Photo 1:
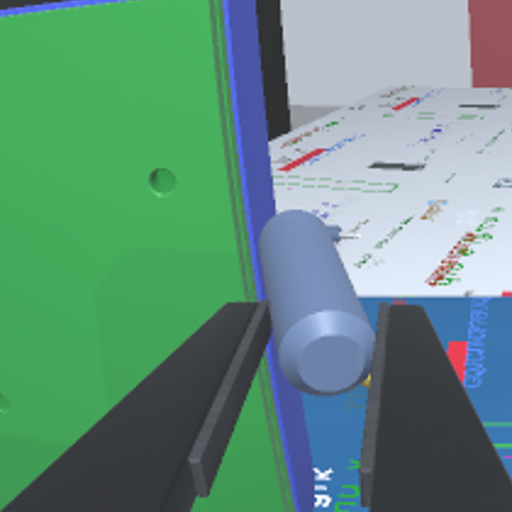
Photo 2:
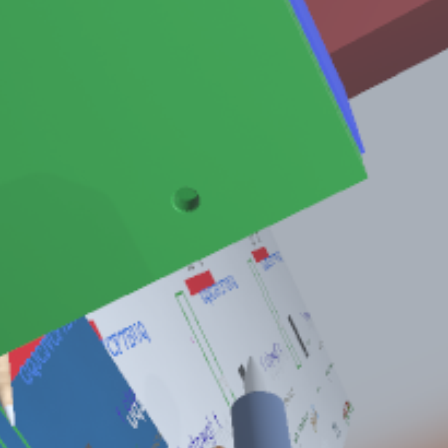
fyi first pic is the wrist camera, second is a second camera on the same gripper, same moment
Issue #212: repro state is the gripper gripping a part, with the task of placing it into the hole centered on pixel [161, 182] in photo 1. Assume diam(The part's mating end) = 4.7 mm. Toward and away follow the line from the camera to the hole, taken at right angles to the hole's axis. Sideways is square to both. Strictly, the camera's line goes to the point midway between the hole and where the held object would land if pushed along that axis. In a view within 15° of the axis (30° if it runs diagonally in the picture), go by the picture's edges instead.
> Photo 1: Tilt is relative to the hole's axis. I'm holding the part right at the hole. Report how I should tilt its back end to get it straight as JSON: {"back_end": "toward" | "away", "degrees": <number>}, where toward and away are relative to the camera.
{"back_end": "away", "degrees": 5}
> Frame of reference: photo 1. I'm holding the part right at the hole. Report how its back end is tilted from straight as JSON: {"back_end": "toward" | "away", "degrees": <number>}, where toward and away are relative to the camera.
{"back_end": "toward", "degrees": 5}
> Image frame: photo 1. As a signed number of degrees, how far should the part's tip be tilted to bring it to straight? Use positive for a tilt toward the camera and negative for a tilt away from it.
+5°
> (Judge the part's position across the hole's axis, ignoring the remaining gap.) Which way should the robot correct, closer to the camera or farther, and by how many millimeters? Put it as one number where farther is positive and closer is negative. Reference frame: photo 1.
+18 mm
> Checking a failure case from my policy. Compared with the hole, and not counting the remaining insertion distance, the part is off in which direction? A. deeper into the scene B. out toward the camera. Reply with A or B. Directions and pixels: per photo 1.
B
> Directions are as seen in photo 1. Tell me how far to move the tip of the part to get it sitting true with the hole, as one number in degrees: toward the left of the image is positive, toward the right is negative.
-9°
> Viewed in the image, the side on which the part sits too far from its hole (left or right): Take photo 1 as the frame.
Right
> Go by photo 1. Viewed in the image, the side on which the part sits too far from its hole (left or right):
Right
